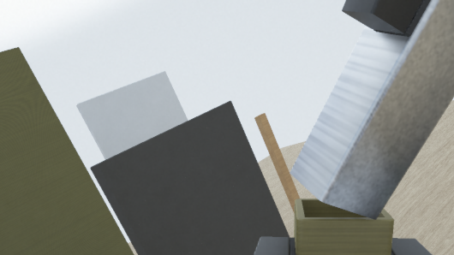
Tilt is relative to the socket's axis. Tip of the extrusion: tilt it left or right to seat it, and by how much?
Right by 26°
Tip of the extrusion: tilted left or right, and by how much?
Left by 26°
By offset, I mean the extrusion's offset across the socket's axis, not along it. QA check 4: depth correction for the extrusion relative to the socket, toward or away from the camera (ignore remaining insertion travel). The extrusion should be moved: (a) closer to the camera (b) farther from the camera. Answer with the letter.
b
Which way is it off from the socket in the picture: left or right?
Left
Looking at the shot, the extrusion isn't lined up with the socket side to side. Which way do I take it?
Right
